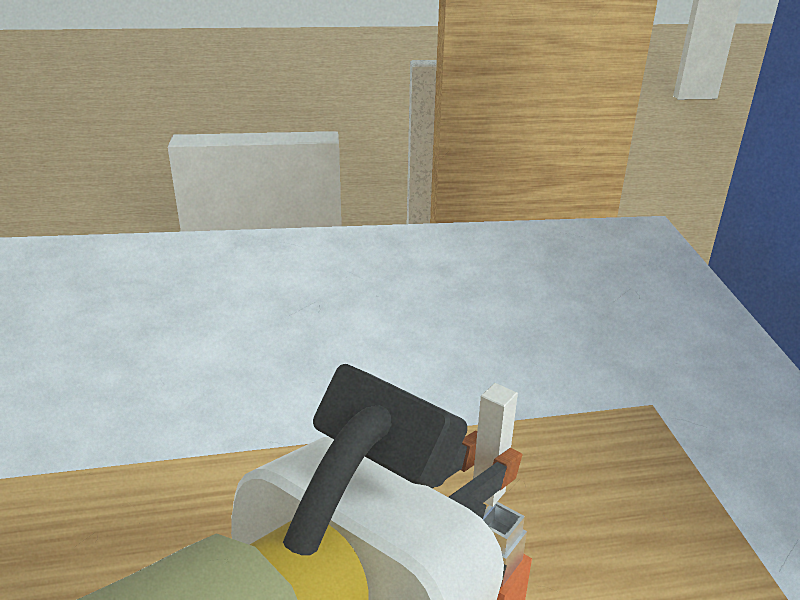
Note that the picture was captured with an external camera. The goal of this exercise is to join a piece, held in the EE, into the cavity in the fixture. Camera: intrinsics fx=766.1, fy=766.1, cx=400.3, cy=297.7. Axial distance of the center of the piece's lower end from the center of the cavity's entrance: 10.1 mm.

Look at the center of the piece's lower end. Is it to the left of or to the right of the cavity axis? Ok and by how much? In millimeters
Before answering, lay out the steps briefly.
Lower end at (488, 494), cavity at (500, 518)
Gap along the axis ≈ 10.1 mm
Pushed straight in, it lands at (487, 506)
Its miss has a component of 14.6 px to the left
Scale that way ≈ 1.69 px/mm
Offset = 14.6 / 1.69 = 8.6 mm
So: 8.6 mm left

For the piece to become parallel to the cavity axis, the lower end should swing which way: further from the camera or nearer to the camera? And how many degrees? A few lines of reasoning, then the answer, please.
If it were straight, the piece would be seen about 44° from end-on
It's seen about 44° from end-on
Its back end leans 44 - 44 = 0°
So: 0°

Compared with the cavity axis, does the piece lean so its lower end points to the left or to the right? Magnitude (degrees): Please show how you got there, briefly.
Lower end at (488, 494)
50 mm back along its center line: (495, 431)
If it were straight, that would be at (495, 431)
The difference has a component of 0.0 px to the right
At about 1.8 px/mm, that's 0.0 / 1.8 = 0.0 mm
Its back end leans asin(0.0 / 50) = 0° that way
So: 0°

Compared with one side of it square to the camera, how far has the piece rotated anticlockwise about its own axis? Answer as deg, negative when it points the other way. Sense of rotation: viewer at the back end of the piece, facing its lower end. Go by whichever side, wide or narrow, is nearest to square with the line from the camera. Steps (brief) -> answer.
Across its lower end, its midline runs from (478, 489) to (498, 499)
Square to the camera, that would run from (477, 492) to (499, 496)
So it's rolled about 26° clockwise
So: -26

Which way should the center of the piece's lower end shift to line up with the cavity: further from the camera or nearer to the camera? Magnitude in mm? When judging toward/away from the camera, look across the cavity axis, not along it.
8.3 mm nearer

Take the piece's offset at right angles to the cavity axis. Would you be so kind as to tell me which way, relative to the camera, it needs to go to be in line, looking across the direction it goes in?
Toward the camera

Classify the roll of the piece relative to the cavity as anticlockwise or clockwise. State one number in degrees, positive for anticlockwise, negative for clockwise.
0
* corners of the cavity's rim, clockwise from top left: (495, 504), (518, 517), (505, 533), (482, 520)
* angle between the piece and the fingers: 73°
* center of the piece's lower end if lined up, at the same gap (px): (501, 507)
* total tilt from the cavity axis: 0°
